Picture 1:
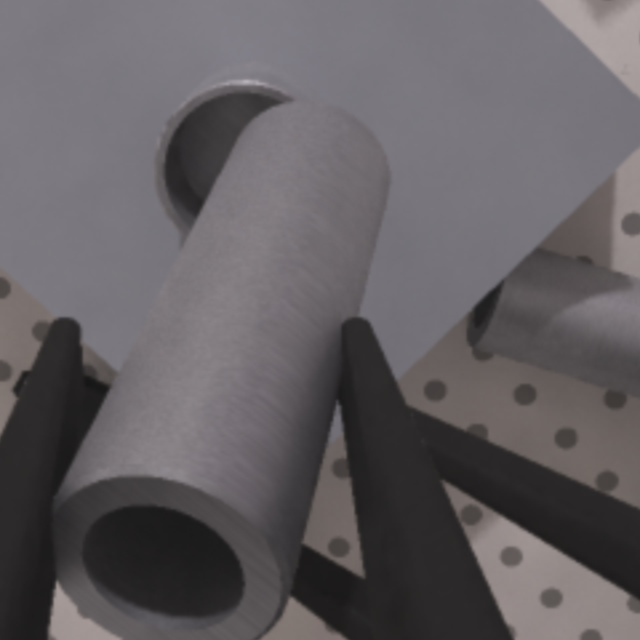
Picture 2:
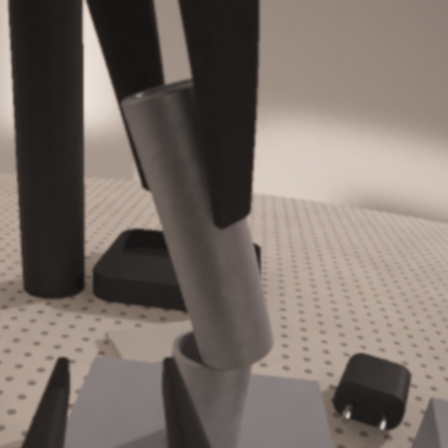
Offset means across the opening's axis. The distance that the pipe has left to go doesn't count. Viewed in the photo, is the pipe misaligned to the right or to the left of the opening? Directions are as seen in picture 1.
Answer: Right
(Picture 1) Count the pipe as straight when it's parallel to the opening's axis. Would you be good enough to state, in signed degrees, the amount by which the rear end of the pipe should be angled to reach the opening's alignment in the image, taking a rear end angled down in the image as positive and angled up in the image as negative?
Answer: -17°
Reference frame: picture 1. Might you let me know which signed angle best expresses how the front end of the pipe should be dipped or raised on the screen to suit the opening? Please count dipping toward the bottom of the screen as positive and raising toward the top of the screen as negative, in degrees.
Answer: +17°
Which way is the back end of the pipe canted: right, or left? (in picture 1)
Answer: It's canted left.
